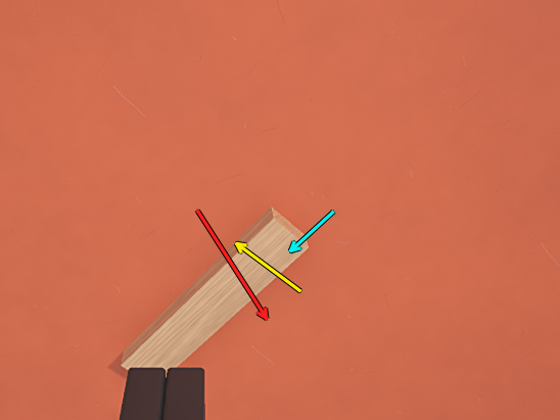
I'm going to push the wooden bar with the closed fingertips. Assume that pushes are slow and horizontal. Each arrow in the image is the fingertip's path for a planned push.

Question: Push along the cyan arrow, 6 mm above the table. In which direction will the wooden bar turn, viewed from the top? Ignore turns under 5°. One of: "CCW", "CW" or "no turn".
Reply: no turn
